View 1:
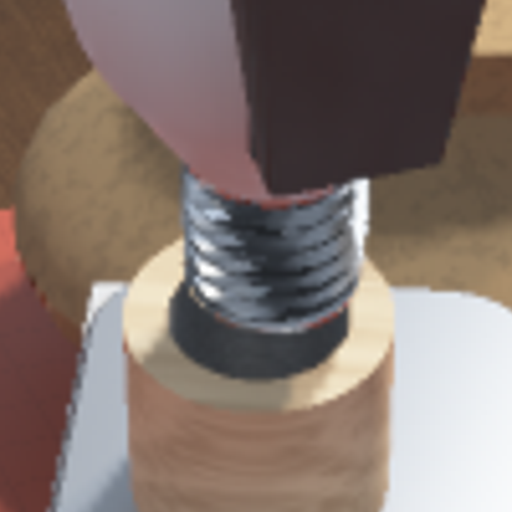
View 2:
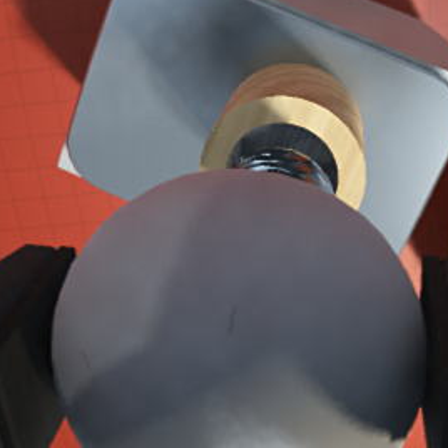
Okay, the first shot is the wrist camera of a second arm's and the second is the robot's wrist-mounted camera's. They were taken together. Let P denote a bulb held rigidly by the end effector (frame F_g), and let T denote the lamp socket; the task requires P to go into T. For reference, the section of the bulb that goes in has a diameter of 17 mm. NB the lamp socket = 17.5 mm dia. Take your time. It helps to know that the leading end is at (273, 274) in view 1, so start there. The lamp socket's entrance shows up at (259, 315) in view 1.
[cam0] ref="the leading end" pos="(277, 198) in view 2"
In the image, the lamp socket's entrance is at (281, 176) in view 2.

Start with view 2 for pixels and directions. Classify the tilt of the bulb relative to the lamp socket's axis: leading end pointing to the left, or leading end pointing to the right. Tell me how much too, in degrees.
0°
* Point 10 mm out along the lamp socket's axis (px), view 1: (258, 237)
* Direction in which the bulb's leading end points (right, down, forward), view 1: [-0.03, 0.68, 0.73]
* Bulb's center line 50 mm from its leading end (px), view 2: (221, 427)
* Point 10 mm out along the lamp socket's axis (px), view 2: (275, 203)
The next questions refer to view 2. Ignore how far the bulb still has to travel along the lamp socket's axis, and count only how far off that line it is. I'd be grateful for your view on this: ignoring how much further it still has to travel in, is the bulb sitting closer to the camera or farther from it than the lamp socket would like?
farther
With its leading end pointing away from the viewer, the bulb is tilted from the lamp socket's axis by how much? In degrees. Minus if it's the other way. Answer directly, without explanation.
0
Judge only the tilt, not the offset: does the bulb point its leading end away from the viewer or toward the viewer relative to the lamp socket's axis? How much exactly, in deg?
0°
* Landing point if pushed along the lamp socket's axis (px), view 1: (273, 314)
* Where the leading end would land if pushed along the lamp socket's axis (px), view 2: (280, 184)
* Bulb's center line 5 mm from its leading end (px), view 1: (273, 235)
